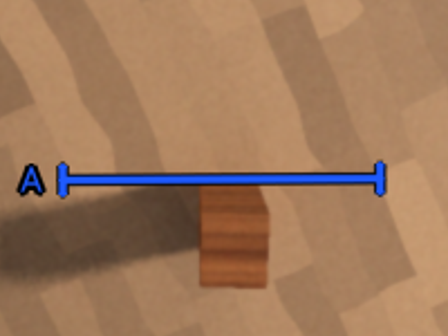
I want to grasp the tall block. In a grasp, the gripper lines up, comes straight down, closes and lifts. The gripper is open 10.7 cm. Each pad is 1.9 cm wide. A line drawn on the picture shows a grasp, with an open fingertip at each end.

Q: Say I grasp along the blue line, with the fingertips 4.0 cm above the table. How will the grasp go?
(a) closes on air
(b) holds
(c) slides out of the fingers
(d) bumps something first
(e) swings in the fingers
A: b
